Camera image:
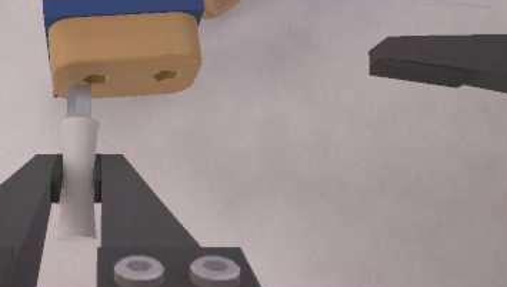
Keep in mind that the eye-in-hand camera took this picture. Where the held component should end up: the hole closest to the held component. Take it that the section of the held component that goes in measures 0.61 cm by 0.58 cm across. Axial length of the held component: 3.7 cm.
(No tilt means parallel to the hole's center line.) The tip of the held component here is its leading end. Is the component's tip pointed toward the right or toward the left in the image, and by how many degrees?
Toward the right, 5°
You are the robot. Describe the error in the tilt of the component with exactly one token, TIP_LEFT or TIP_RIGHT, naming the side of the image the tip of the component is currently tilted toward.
TIP_RIGHT
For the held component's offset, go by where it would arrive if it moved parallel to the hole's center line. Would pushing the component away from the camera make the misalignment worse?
No
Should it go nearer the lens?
No
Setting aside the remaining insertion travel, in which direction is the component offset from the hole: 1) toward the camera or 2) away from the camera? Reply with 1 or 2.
1
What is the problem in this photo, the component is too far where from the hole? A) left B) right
A
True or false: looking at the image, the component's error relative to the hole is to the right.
False
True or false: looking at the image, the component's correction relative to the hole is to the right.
True
